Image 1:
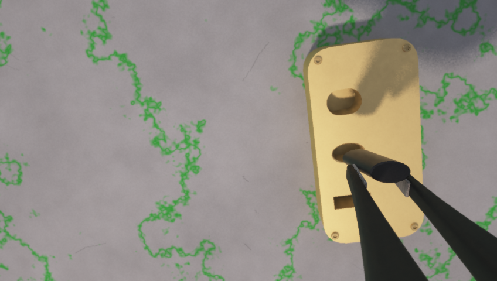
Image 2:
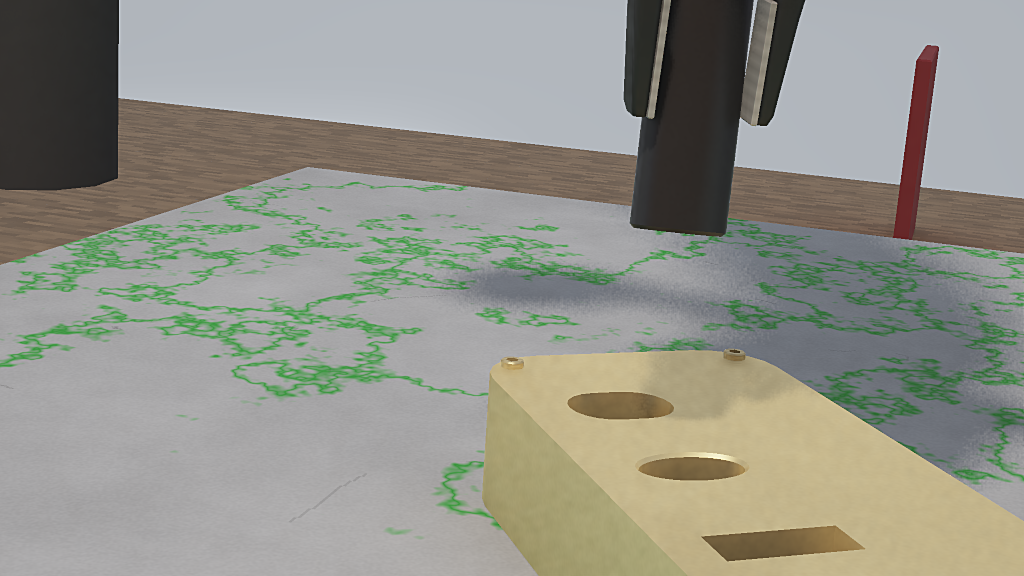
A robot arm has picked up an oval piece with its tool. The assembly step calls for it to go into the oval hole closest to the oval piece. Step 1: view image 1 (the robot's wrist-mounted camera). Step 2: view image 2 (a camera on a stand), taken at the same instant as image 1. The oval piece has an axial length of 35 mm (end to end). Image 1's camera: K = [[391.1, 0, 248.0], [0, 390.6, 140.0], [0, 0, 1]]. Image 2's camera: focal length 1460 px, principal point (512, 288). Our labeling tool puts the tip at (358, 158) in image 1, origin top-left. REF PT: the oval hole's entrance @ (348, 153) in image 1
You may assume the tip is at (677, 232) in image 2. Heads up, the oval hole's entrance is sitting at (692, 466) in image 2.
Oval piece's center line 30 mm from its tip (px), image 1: (385, 169)
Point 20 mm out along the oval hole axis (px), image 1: (357, 164)
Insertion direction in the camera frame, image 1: [0.03, -0.25, 0.97]
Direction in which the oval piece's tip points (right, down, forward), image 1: [-0.04, -0.10, 0.99]
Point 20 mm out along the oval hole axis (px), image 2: (705, 334)
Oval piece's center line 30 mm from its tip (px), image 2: (701, 24)
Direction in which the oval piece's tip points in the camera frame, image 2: [-0.11, 0.99, 0.08]
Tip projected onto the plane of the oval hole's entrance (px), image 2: (657, 448)
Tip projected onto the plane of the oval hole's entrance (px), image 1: (343, 139)
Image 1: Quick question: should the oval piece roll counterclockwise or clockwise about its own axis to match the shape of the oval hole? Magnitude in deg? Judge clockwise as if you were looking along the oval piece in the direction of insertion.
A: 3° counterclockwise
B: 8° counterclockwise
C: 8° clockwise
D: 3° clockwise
B
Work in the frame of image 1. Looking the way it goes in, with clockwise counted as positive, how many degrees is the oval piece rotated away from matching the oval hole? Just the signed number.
+8
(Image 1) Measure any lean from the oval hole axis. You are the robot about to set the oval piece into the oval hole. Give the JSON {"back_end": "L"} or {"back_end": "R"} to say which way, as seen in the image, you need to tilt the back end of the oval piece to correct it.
{"back_end": "L"}
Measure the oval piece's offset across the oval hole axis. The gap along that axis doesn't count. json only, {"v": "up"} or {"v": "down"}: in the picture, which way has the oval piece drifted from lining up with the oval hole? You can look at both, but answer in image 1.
{"v": "up"}
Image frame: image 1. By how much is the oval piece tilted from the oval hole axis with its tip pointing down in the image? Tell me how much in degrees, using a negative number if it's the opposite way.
9
